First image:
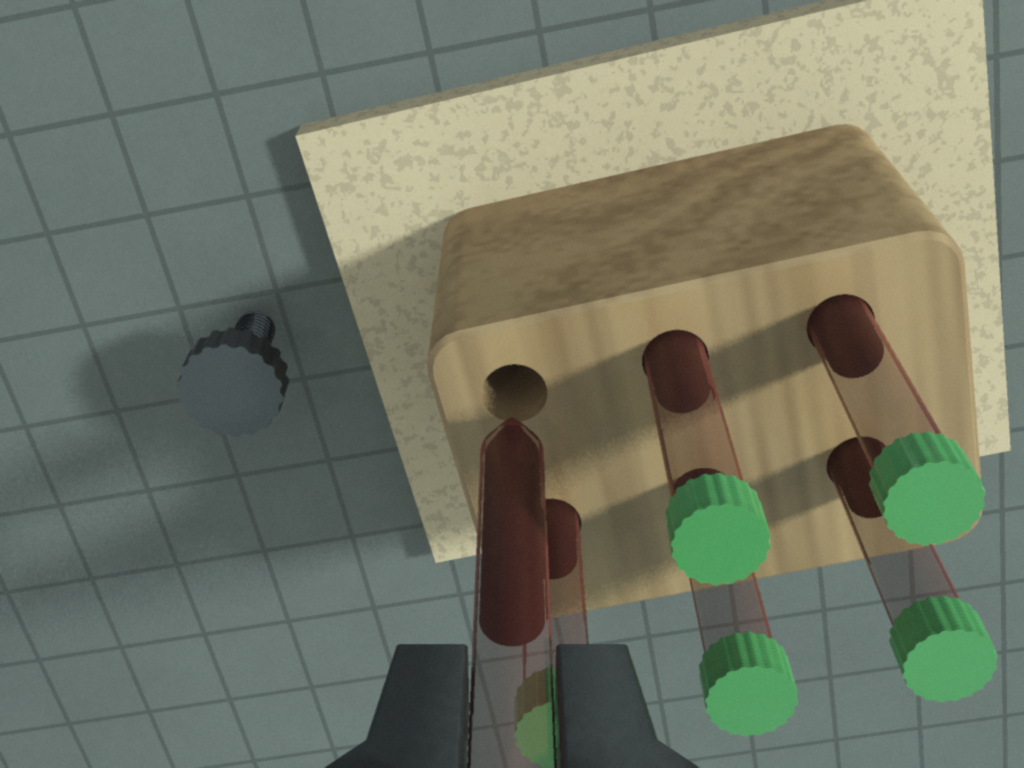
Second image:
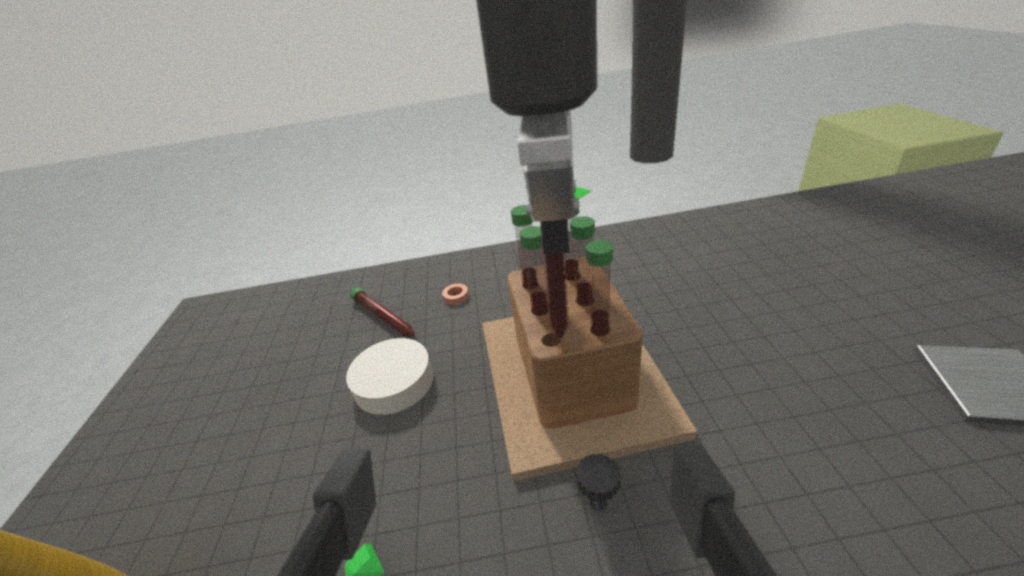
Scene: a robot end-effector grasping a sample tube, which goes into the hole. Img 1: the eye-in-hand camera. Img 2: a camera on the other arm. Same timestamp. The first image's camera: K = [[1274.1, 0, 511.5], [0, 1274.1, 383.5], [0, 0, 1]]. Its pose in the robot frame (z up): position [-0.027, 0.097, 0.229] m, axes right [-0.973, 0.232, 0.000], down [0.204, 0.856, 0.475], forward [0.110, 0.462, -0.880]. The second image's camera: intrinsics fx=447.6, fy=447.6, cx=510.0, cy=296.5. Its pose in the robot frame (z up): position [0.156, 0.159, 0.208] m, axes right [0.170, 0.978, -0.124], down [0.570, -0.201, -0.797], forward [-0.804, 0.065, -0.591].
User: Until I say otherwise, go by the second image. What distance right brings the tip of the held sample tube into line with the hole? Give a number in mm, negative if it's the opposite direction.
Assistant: -4.5
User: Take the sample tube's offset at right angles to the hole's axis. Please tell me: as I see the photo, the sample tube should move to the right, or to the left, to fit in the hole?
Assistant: To the left
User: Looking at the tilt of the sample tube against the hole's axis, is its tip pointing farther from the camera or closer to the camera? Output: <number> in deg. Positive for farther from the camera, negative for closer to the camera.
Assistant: 0
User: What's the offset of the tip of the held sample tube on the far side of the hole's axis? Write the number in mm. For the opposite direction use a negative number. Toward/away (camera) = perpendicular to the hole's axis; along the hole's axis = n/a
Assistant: -0.6
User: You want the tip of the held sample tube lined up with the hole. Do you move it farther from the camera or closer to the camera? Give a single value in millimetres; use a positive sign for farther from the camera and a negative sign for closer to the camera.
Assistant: 0.6
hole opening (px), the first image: (514, 393)
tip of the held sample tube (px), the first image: (512, 423)
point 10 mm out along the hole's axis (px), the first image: (514, 426)
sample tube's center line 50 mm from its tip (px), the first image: (512, 636)
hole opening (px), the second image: (551, 339)
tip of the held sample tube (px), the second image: (560, 337)
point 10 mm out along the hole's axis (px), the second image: (549, 324)
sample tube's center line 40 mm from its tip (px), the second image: (555, 269)
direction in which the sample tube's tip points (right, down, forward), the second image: [0.12, 0.80, 0.59]
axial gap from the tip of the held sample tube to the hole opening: 1.4 mm
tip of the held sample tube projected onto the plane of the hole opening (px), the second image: (560, 339)
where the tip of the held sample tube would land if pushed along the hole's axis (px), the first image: (512, 419)
